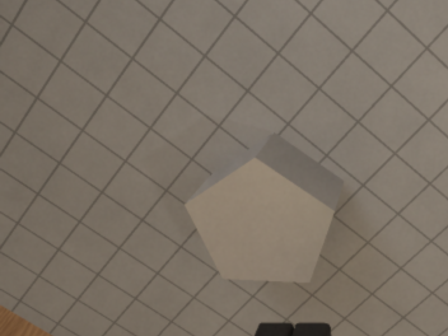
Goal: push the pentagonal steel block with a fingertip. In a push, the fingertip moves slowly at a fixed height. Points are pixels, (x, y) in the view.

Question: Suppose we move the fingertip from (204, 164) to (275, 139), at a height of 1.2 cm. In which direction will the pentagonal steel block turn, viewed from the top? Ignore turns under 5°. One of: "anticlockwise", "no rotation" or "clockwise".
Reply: clockwise
